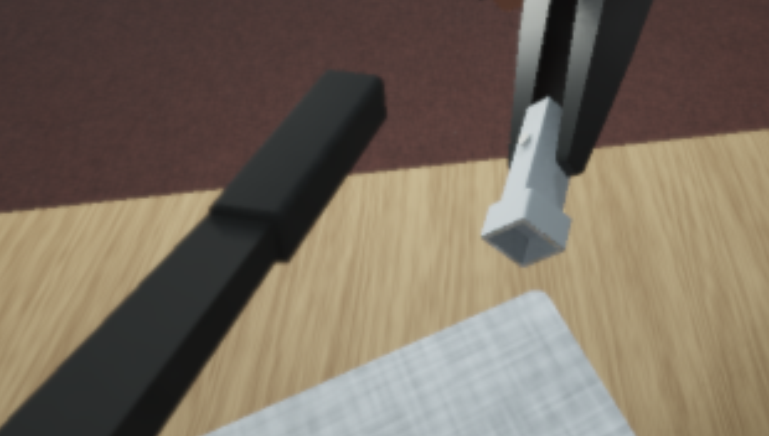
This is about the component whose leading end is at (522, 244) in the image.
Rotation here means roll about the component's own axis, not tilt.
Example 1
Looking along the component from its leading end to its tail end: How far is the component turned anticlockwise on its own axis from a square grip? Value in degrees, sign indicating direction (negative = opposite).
+15
